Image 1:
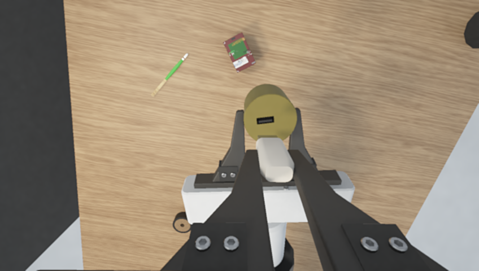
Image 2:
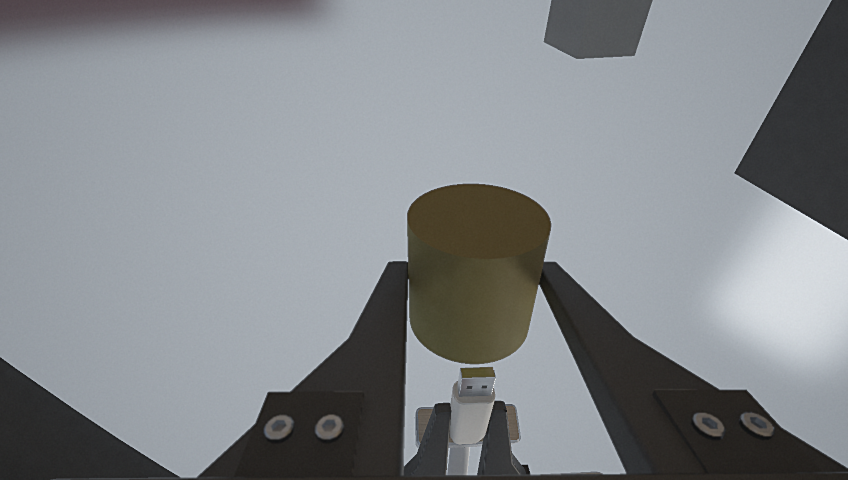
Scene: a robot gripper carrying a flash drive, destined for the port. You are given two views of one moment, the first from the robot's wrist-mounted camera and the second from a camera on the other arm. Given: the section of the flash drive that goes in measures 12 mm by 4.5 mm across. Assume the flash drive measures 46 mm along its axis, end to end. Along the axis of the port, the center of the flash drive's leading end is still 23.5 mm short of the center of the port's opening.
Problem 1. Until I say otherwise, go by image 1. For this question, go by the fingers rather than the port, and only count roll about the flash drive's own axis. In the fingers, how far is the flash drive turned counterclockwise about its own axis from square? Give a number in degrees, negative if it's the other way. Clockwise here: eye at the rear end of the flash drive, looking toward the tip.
0
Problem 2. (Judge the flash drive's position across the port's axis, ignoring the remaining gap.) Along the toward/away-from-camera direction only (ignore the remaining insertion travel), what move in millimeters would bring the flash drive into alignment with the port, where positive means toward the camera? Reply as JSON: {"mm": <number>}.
{"mm": 3}
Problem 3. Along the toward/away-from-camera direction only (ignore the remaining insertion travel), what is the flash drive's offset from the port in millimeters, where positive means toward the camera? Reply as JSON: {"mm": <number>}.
{"mm": -3}
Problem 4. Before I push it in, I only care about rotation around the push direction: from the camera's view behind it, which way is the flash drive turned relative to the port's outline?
Clockwise
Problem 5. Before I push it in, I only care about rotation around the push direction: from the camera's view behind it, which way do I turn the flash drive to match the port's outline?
Counterclockwise
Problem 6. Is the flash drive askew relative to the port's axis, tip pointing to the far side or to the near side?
Far side
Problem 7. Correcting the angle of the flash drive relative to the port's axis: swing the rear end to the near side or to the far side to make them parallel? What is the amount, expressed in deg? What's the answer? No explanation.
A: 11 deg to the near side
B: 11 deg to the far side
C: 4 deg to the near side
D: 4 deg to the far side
D
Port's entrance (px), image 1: [265, 120]
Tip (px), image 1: [267, 138]
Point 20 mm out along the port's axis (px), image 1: [267, 130]
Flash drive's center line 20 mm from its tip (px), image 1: [271, 150]
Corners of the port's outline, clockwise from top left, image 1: [256, 118], [273, 115], [274, 122], [256, 124]
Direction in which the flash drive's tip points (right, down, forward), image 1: [0.01, -0.33, 0.94]
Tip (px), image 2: [477, 372]
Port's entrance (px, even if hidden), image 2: [479, 316]
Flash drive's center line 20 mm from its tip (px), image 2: [471, 402]
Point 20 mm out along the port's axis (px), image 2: [474, 357]
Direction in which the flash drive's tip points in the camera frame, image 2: [0.02, -0.77, -0.64]
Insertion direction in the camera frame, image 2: [0.00, -0.82, -0.58]
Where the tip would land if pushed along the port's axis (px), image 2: [483, 325]
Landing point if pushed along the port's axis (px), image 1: [264, 125]
